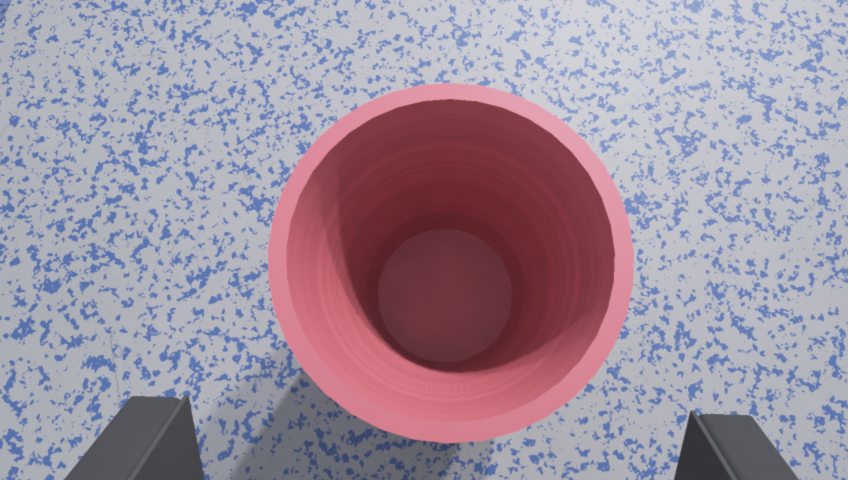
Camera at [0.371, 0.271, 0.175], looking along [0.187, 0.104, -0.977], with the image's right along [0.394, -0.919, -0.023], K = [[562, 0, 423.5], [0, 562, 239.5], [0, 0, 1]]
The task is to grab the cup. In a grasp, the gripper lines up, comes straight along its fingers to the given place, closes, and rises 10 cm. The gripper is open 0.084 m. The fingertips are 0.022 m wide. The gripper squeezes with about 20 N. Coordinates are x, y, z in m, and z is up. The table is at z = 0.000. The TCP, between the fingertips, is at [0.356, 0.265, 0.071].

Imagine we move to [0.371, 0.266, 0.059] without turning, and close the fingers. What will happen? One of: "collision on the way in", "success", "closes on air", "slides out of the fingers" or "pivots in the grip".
success

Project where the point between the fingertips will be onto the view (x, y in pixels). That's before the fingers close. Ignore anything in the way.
[461, 368]

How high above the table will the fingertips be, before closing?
0.059 m

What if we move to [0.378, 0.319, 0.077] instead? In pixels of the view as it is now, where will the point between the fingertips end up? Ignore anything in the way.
[207, 218]

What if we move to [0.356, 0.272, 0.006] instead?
[415, 409]

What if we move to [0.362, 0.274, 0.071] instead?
[405, 400]

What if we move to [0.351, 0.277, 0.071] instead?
[362, 451]

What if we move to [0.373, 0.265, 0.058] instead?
[468, 362]

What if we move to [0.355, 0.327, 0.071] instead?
[126, 320]
